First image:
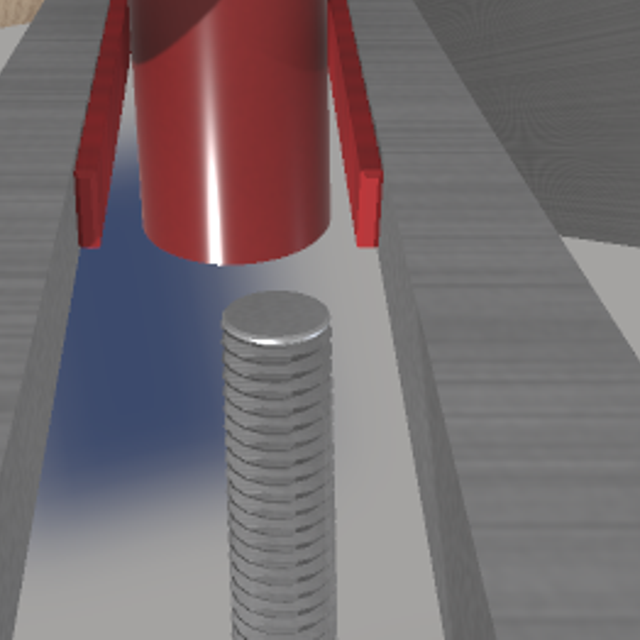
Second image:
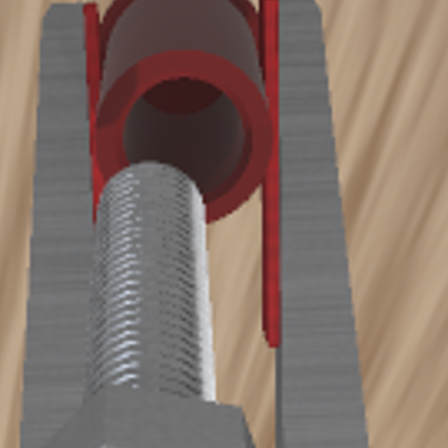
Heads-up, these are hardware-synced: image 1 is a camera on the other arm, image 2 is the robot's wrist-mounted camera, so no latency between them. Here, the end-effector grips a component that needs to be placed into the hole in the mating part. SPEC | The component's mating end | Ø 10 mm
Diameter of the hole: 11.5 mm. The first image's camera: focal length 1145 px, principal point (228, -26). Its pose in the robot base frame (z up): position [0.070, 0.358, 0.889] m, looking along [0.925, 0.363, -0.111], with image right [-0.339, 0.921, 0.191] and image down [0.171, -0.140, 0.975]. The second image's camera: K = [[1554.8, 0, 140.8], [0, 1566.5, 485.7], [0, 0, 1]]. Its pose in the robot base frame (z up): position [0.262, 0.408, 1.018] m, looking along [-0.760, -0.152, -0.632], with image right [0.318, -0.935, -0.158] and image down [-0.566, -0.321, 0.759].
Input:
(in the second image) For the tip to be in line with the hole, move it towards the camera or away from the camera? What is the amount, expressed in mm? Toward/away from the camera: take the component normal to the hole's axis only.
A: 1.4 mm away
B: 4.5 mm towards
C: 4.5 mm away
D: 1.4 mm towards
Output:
B

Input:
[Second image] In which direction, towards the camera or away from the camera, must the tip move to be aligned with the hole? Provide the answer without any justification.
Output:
towards

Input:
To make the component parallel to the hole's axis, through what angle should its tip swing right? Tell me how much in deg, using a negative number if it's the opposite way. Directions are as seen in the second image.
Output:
0.6

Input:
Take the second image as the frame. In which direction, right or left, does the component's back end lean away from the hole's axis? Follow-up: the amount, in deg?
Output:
right, 0.6°

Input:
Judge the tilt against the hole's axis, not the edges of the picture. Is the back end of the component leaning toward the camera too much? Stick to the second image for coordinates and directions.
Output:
No

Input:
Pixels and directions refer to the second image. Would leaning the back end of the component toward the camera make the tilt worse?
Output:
No
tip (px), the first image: (276, 312)
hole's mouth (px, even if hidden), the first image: (236, 216)
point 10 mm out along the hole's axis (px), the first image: (240, 314)
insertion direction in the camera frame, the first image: [-0.04, -0.96, -0.27]
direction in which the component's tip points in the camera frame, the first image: [-0.03, -0.99, -0.16]
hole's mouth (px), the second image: (183, 140)
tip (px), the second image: (150, 210)
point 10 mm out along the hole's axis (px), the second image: (184, 171)
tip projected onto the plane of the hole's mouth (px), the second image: (151, 186)
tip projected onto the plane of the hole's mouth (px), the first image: (273, 239)

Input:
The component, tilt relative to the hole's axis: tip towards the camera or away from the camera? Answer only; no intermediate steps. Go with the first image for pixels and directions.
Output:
away

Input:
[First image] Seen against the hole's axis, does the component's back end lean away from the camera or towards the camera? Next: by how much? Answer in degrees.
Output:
towards, 6.6°
